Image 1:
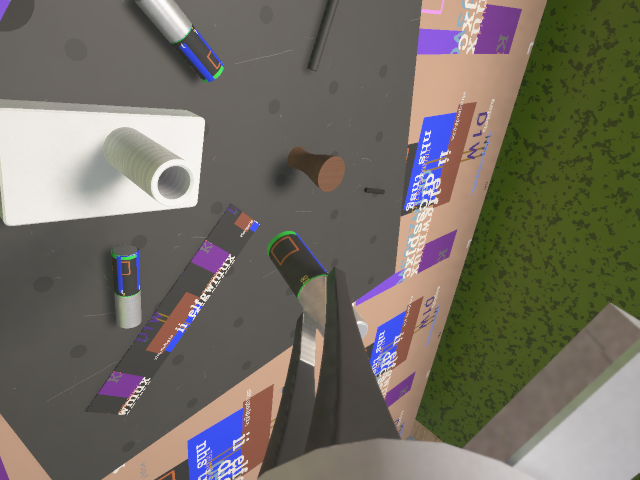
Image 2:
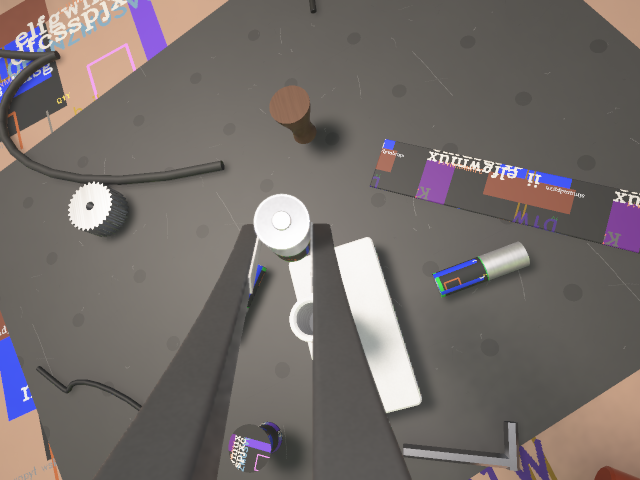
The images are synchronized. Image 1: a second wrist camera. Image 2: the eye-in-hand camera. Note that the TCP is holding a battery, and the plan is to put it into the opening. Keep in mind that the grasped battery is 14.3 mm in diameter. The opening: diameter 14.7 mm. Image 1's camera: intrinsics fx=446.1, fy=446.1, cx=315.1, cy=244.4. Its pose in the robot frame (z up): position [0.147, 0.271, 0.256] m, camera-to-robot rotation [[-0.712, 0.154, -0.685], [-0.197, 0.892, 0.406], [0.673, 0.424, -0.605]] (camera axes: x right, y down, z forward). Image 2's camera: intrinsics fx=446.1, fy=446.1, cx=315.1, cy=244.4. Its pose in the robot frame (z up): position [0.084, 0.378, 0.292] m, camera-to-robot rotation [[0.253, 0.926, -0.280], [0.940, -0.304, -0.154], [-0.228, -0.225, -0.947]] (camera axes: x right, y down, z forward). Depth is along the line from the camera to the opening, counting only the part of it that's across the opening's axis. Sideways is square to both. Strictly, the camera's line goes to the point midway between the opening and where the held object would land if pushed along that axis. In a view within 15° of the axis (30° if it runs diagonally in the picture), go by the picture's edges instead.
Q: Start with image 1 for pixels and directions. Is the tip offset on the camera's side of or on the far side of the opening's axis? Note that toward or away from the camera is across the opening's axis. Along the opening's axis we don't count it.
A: Far side
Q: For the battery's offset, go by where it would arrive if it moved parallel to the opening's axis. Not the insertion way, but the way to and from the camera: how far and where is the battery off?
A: 24 mm too far from the camera
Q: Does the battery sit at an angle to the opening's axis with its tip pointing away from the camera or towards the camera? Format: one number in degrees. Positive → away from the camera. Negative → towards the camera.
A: 3
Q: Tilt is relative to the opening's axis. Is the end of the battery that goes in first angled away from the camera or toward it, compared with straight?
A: away
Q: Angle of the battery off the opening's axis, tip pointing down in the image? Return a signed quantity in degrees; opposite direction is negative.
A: -15
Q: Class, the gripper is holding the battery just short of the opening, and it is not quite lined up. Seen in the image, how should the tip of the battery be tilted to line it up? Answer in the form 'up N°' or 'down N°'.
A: down 15°
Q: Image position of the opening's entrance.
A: [175, 183]
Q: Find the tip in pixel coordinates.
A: [283, 245]
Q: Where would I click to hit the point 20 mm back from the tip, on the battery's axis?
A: [306, 278]
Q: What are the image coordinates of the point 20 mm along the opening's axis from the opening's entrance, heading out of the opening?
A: [200, 201]
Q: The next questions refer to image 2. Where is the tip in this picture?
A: [292, 242]
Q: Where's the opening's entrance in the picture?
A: [311, 318]
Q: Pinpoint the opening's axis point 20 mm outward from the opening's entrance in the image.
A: [299, 315]
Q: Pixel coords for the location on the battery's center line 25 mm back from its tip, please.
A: [287, 233]
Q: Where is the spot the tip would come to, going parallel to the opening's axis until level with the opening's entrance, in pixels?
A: [319, 265]
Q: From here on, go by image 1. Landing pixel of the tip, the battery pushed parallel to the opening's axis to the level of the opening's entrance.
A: [219, 202]
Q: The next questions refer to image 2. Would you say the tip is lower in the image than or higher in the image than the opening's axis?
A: Higher
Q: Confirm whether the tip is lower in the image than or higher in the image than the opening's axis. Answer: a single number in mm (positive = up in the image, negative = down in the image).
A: 23
